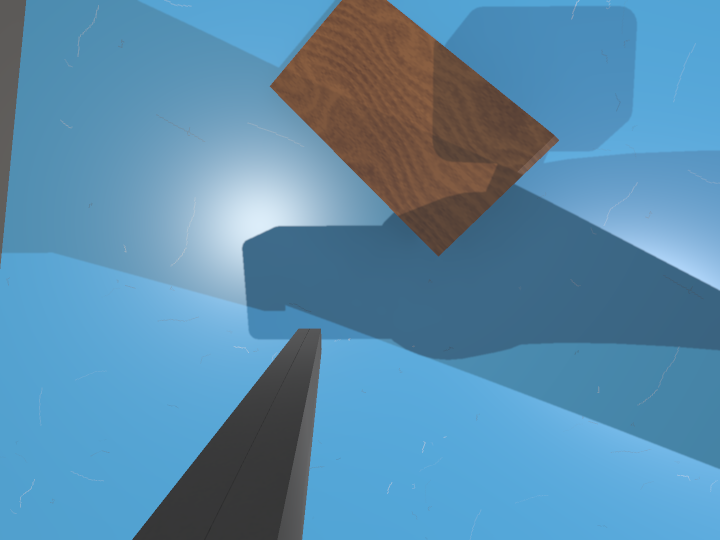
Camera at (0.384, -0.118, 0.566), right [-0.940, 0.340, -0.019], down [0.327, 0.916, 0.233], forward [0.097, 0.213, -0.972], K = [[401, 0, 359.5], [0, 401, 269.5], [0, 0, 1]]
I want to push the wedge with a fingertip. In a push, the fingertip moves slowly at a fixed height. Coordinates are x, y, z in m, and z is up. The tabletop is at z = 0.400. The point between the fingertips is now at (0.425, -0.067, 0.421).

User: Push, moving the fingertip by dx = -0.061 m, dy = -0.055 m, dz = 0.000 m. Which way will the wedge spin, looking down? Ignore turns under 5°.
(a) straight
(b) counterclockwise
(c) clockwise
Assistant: a
